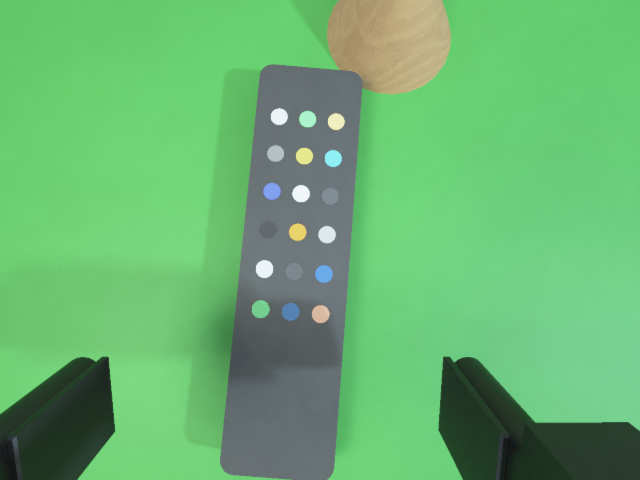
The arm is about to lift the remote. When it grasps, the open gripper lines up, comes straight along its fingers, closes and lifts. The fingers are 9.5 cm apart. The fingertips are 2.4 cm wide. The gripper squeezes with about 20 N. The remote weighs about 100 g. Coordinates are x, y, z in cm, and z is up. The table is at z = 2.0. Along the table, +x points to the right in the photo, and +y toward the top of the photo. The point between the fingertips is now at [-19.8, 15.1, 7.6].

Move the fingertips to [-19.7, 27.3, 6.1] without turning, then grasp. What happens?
The fingers miss it, and close on air.

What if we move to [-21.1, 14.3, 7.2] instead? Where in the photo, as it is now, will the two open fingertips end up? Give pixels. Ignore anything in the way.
[74, 416] and [393, 415]

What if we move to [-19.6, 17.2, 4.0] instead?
[171, 308] and [412, 309]

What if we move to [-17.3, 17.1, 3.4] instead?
[232, 308] and [463, 309]

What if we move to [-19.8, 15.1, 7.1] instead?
[121, 389] and [434, 388]

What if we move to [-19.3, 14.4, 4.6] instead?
[169, 387] and [427, 387]

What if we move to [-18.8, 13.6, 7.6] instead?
[146, 447] and [476, 446]
